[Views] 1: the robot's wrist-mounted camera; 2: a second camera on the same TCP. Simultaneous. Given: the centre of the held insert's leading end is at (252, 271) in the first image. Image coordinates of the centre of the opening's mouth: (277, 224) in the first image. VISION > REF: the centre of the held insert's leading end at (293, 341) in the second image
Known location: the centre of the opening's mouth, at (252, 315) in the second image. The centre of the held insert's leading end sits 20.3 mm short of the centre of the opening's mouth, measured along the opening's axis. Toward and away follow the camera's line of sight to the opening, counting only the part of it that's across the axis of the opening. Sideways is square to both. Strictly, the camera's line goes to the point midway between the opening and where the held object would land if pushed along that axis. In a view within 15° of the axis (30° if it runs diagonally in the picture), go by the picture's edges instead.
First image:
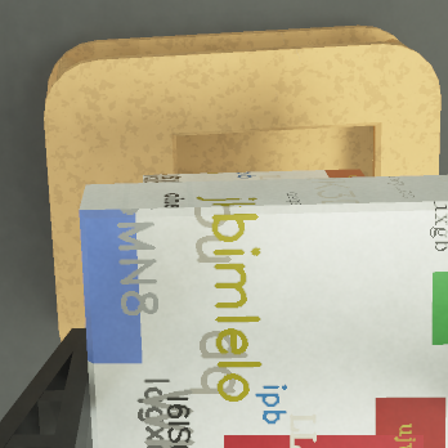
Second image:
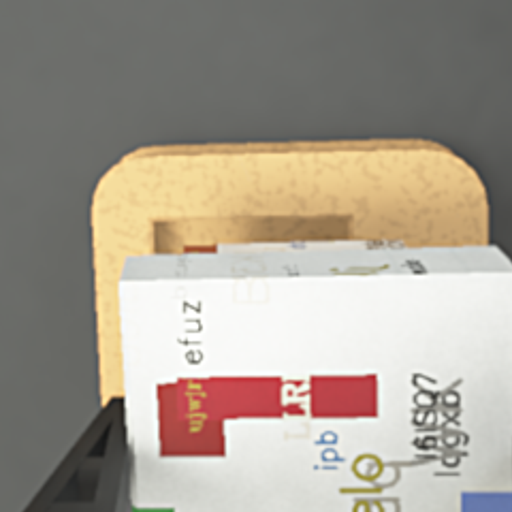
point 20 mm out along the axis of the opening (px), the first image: (296, 264)
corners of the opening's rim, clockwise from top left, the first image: (176, 137), (376, 126), (374, 308), (183, 317)
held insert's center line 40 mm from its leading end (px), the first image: (274, 366)
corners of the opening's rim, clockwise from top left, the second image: (152, 221), (349, 219), (353, 410), (160, 406)
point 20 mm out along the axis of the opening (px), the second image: (248, 344)
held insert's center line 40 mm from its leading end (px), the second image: (315, 438)
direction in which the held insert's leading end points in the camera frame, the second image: [0.10, -0.18, 0.98]
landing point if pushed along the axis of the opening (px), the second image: (292, 312)
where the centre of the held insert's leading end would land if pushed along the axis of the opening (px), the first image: (237, 229)

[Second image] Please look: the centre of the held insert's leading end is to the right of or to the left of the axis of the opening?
right

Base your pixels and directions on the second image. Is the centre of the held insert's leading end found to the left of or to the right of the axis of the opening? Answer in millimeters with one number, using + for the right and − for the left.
9

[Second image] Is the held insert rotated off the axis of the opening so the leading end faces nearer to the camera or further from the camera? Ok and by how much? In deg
nearer, 4°

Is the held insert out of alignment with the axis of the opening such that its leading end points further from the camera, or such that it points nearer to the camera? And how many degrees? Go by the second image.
nearer, 4°

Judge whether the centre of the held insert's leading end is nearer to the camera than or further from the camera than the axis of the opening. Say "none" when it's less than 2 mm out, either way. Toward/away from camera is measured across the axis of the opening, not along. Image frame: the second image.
none

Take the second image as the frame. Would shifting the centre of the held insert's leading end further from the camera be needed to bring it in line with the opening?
yes

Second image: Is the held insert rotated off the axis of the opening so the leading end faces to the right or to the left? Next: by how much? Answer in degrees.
left, 5°

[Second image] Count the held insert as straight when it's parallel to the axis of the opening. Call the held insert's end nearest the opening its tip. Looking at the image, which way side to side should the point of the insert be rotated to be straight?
Right
